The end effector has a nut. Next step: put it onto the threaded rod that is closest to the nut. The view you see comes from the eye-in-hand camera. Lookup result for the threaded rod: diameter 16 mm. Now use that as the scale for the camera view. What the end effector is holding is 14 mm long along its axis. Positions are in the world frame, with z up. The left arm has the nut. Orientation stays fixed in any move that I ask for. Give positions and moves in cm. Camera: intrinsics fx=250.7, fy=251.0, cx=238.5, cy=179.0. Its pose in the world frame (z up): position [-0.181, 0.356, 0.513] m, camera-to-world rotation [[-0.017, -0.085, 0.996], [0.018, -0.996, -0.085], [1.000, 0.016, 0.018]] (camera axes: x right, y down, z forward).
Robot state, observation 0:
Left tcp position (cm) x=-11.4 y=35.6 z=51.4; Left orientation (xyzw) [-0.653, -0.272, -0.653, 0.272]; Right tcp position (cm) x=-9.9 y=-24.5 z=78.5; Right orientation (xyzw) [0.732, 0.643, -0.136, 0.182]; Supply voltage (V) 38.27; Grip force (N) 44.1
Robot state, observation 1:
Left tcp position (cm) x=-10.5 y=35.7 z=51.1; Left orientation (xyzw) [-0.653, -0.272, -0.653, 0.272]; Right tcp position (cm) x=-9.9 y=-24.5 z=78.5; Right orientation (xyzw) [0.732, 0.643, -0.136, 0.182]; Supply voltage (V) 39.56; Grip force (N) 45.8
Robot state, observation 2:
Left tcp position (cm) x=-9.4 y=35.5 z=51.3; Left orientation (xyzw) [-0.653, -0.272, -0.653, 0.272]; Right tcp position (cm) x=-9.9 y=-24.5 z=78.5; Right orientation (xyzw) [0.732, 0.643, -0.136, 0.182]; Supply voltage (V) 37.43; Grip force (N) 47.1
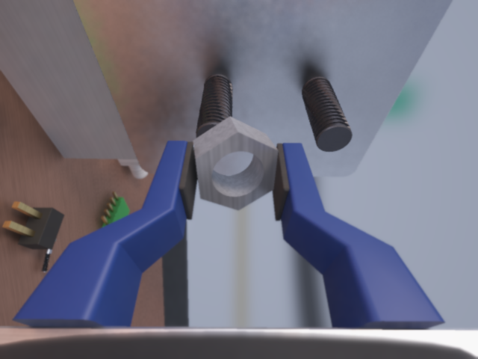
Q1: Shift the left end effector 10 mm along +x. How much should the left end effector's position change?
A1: x=1.0 y=0.0 z=0.0

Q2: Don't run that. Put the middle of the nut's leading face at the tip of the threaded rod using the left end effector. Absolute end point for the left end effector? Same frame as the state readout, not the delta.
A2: x=-7.5 y=36.3 z=50.5

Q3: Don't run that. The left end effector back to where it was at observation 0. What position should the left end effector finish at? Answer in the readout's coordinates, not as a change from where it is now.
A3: x=-11.4 y=35.6 z=51.4
